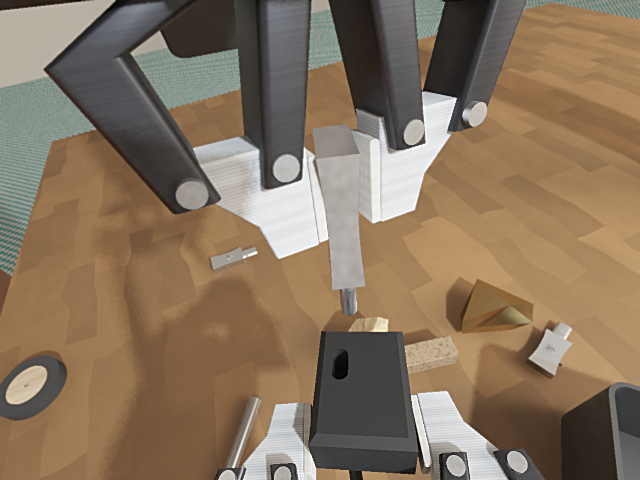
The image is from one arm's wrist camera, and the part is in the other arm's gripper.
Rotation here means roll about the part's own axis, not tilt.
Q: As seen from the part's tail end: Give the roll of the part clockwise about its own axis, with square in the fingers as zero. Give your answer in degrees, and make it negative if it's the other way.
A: +22
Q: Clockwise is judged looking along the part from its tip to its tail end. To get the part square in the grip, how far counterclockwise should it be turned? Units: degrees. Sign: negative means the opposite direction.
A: -22
